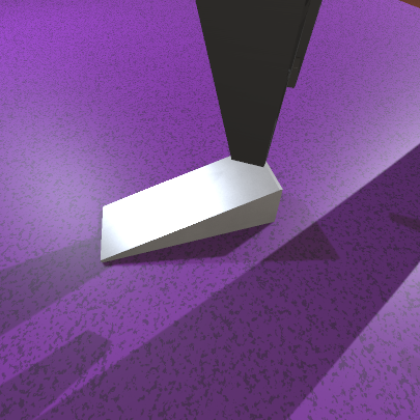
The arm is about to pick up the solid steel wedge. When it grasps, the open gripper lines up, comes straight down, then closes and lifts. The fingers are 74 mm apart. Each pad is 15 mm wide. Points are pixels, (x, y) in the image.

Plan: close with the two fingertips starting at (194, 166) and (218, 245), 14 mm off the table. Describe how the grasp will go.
It's held firmly, and lifts cleanly.
